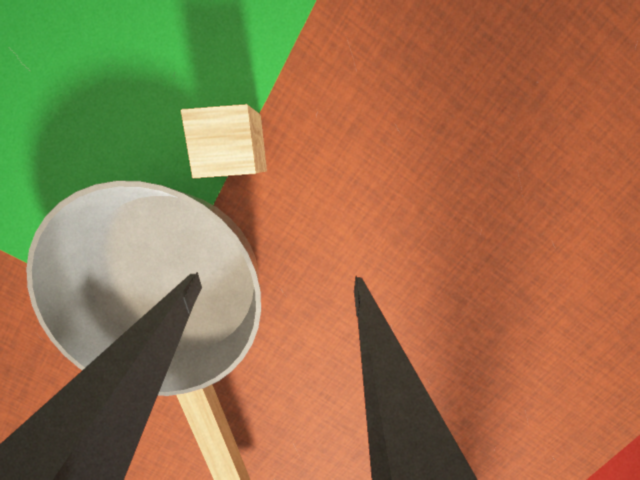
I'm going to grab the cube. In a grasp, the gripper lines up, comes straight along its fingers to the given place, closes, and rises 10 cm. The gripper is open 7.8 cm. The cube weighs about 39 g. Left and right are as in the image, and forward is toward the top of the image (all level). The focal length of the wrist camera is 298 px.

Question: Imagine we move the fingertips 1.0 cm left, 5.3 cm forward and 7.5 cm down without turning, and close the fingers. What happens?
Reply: A finger hits the cube on the way in.

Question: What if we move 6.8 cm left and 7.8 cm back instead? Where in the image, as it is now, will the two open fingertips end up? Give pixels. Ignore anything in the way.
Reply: [96, 405] and [231, 409]

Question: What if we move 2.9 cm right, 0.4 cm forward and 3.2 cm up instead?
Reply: [240, 300] and [437, 305]
